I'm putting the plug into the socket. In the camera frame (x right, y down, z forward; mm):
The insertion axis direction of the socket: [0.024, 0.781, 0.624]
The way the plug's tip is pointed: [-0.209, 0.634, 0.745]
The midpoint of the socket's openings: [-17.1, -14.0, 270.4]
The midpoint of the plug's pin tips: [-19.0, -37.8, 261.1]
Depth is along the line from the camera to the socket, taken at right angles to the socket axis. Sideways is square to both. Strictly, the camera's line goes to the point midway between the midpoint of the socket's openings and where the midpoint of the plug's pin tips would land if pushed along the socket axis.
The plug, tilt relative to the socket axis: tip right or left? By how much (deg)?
left, 12.3 deg
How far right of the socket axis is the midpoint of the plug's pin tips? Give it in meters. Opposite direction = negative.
-0.0006
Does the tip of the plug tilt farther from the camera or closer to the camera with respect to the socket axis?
farther
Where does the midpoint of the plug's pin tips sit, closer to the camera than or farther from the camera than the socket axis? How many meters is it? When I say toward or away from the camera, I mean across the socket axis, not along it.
farther, 0.0076 m
